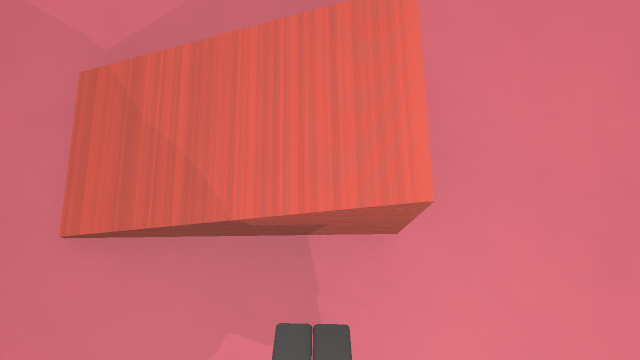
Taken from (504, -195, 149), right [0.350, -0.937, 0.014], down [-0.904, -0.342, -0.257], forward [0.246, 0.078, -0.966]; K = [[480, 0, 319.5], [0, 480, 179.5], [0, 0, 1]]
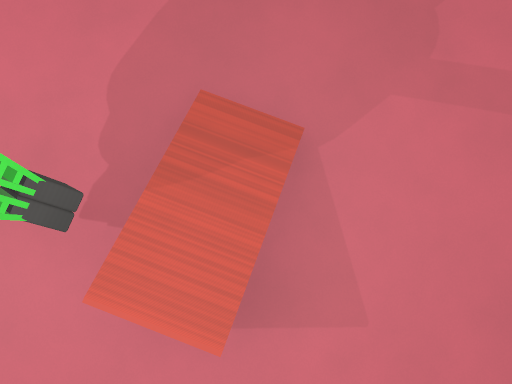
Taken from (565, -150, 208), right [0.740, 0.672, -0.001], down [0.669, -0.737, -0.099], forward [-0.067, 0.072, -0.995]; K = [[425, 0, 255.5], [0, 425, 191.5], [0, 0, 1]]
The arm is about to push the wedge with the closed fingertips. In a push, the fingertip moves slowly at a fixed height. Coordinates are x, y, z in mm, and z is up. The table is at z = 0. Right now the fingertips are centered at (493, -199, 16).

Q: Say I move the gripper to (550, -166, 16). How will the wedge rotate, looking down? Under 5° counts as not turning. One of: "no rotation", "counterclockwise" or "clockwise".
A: no rotation
